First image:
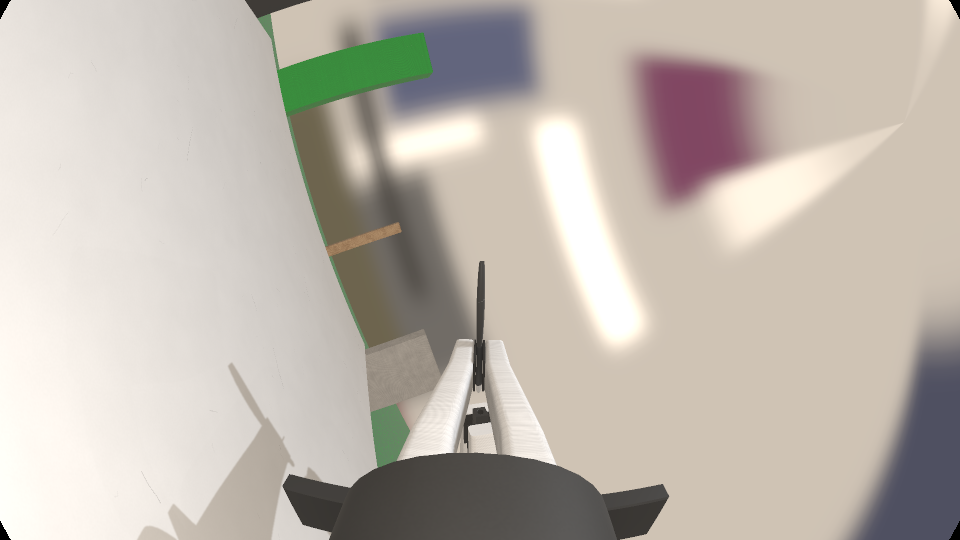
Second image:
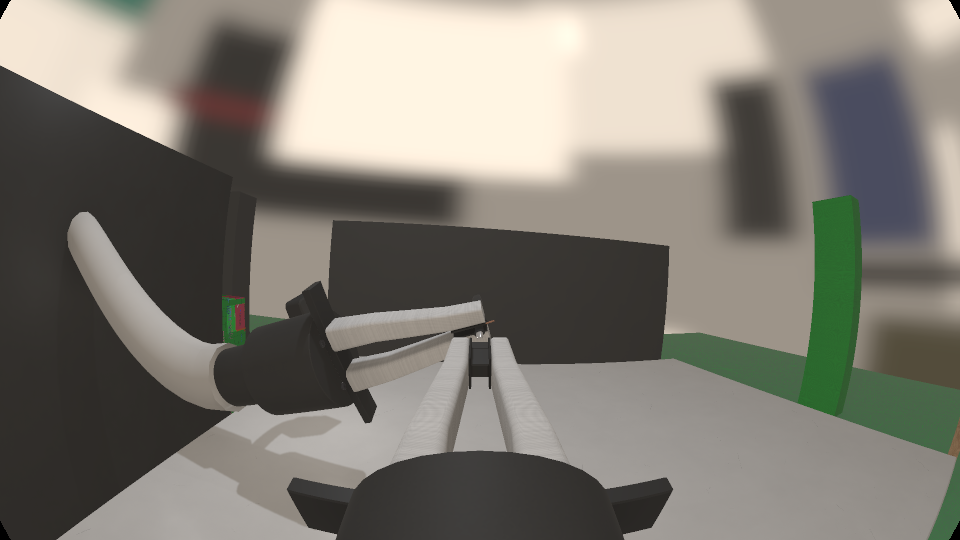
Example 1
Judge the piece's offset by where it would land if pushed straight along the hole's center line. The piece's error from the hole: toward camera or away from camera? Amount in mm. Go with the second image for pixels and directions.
Away from camera, 1.1 mm.

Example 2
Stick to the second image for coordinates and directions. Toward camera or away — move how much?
1.1 mm toward the camera.

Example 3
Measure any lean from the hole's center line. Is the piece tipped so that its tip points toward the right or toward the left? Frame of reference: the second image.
Its tip points toward the right.

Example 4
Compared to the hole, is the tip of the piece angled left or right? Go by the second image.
Right.

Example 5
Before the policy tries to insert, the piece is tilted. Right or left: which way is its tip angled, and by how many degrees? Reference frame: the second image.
Right, 2 degrees
